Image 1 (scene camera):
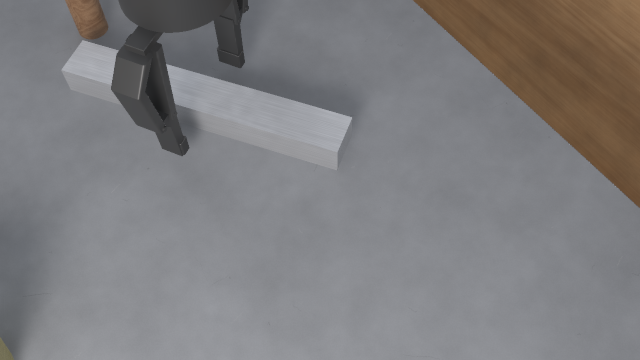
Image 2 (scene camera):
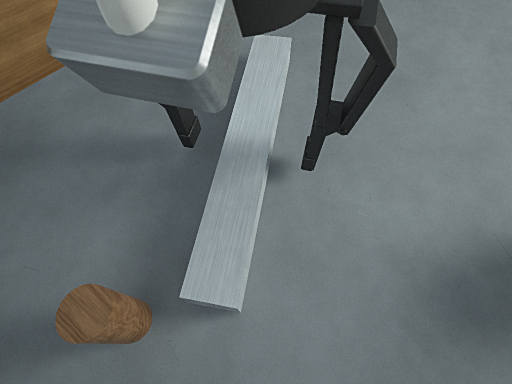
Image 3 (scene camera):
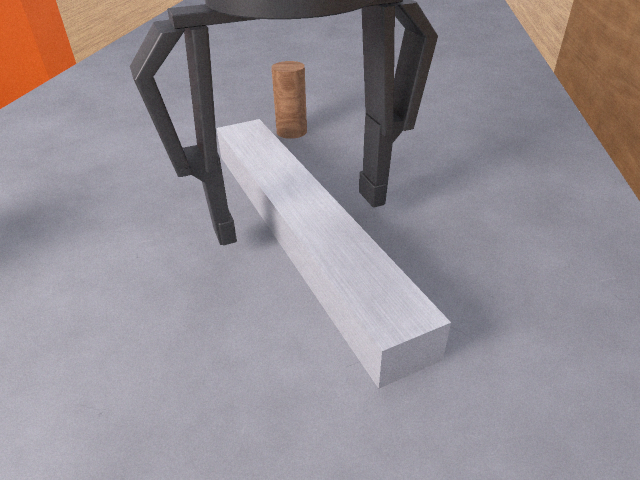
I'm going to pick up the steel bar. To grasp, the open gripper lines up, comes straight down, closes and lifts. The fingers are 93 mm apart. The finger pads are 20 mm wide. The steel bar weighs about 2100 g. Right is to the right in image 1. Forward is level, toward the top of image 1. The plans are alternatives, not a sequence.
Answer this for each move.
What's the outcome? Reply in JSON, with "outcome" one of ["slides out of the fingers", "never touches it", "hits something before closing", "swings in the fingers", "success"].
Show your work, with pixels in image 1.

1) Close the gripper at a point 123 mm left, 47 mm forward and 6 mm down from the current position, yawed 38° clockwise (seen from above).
Open fingertips: (27, 86) and (125, 49)
Their height above the table: 7 mm
Way in: clear.
The fingers overlap it by 20 mm from their tips.
They meet a corner or a slope.
That's too steep for friction to hold.
Answer: {"outcome": "slides out of the fingers"}

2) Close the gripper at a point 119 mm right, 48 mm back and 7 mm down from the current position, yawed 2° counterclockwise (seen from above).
Open fingertips: (321, 196) and (360, 110)
Their height above the table: 7 mm
Way in: clear.
The fingers overlap it by 20 mm from their tips.
Width at the pads: 37 mm
Once gripped, the pads press on it head-on.
Weight: about 2100 g
Center of mass: (205, 102), 126 mm horizontally from the middle of where it's gripped
That's more twist than the pads can resist.
Answer: {"outcome": "swings in the fingers"}
